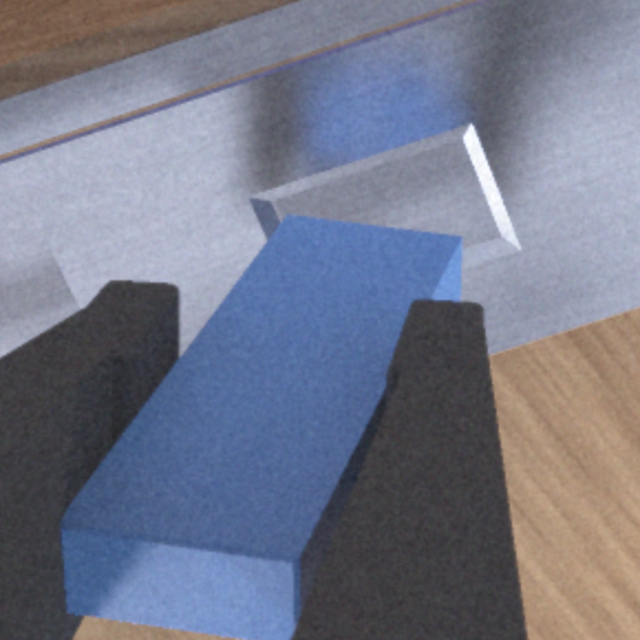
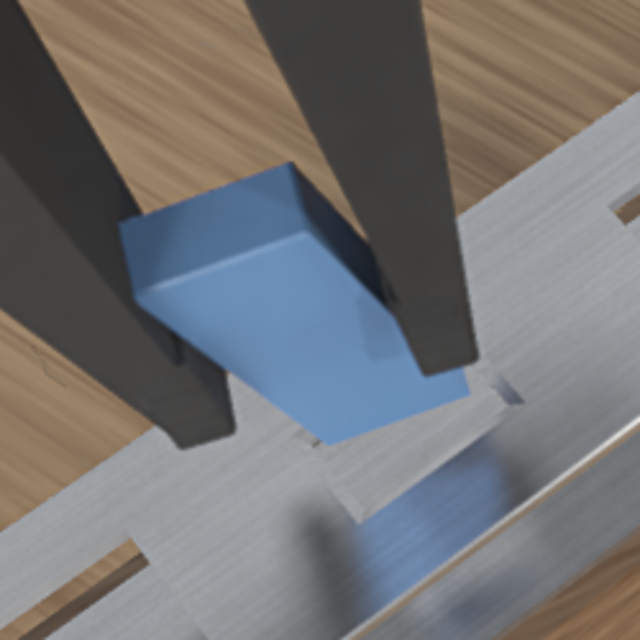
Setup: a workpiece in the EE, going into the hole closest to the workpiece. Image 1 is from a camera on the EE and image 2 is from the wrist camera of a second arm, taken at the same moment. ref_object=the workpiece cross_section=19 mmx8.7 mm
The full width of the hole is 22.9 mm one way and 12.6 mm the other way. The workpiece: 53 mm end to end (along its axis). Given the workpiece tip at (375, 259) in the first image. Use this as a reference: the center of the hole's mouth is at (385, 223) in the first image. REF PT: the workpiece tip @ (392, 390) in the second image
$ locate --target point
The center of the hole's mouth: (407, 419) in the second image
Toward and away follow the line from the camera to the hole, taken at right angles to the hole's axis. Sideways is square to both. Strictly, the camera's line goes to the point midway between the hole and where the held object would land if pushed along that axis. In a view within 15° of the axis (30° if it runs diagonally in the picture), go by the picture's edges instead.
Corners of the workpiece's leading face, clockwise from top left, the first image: (292, 216), (459, 237), (457, 302), (293, 281)
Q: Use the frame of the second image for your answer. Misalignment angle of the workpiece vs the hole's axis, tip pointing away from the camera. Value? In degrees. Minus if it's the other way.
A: 3
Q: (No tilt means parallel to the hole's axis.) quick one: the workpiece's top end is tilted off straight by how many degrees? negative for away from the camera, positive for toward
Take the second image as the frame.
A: +3°
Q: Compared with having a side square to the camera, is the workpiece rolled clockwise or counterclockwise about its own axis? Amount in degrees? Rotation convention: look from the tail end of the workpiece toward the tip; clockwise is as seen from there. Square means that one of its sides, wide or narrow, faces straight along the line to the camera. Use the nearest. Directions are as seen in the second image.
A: 30° clockwise
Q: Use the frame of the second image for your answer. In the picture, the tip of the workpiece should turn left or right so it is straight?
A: left
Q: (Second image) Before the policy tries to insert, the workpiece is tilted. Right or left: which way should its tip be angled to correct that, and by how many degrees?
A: Left, 10 degrees
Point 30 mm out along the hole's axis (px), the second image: (355, 312)
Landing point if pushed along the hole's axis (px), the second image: (407, 421)
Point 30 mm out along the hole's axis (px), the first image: (349, 349)
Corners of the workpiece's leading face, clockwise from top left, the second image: (317, 387), (452, 338), (468, 394), (332, 443)
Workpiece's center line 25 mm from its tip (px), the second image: (316, 322)
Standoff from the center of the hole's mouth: 9 mm
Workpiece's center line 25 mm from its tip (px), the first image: (297, 388)
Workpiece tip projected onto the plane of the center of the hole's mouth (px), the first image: (385, 225)
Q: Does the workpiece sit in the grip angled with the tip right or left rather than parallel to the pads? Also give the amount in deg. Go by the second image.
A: 8° right
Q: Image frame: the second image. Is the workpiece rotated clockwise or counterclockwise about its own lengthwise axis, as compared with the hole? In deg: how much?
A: 23° clockwise
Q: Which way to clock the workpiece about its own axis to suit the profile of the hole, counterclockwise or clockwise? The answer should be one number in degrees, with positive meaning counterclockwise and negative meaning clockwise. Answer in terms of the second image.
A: 23
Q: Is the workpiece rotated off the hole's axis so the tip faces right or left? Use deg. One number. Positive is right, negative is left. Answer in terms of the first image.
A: 8
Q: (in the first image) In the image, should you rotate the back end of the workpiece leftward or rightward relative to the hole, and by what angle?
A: Rightward, 8°
